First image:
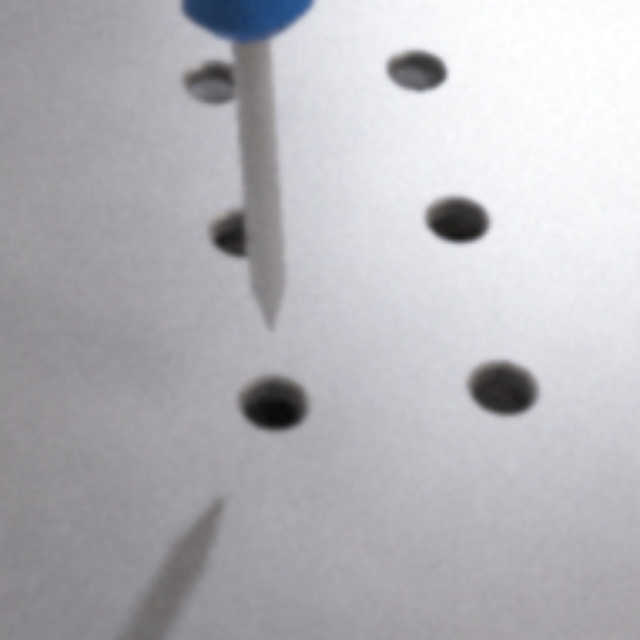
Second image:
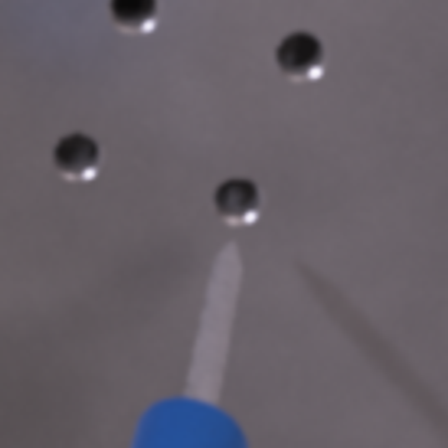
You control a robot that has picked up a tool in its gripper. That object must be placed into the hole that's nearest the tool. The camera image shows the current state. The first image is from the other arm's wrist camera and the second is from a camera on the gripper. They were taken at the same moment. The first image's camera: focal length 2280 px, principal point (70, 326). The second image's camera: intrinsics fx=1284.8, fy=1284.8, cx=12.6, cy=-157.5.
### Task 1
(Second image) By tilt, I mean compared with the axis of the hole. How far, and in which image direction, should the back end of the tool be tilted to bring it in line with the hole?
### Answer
16° to the right
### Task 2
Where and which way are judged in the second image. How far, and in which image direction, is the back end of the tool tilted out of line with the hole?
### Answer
16° to the left
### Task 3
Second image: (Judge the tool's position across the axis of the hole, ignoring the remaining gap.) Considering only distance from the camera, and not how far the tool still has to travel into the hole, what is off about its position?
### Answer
It is too close to the camera
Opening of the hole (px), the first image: (273, 403)
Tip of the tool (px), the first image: (271, 329)
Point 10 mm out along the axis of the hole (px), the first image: (281, 337)
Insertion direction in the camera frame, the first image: [0.00, 0.64, 0.77]
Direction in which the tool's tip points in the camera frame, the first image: [0.11, 0.81, 0.57]
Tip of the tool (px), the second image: (232, 241)
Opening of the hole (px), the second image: (237, 201)
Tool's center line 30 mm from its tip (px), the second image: (198, 409)
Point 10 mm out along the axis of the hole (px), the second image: (251, 247)
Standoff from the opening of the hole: 9 mm
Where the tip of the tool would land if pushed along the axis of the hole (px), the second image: (221, 200)
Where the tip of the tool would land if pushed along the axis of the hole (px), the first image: (264, 387)
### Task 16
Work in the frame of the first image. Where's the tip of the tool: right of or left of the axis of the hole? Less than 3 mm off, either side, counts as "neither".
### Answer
neither
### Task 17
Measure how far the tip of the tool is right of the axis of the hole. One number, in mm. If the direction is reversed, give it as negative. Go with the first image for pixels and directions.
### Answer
-1
